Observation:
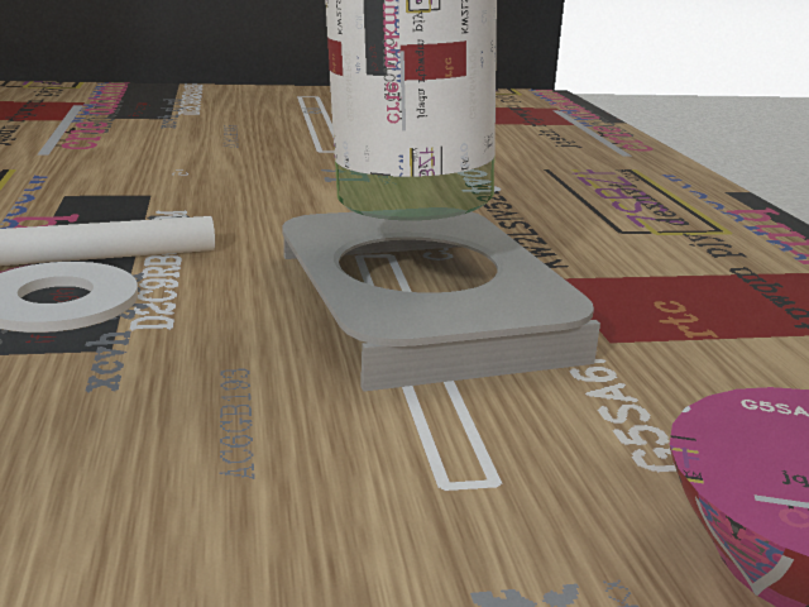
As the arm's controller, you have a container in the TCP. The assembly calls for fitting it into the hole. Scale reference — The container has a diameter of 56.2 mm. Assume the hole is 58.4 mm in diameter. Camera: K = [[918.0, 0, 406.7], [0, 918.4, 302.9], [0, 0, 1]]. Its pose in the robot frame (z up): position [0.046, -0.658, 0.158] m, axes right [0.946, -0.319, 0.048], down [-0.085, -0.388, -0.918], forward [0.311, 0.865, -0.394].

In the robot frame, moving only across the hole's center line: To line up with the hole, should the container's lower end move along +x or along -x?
+x
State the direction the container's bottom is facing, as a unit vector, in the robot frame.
[0.07, -0.02, -1.00]
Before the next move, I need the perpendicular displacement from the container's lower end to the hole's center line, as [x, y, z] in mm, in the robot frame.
[1.6, -2.2, 0.0]
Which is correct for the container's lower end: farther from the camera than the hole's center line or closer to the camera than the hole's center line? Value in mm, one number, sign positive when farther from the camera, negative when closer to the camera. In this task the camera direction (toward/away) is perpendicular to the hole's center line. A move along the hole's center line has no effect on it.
1.5
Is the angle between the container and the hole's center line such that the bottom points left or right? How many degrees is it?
4° right
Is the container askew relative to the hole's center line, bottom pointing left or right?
Right
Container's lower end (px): (415, 197)
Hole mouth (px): (418, 260)
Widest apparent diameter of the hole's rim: 159 px
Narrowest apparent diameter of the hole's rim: 56 px
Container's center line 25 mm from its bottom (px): (414, 128)
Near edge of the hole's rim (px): (417, 290)
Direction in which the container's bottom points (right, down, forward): [0.03, 0.92, 0.39]
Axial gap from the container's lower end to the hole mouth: 23.1 mm
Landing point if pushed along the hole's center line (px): (412, 258)
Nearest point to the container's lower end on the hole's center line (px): (421, 199)
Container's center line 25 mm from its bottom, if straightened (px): (419, 128)
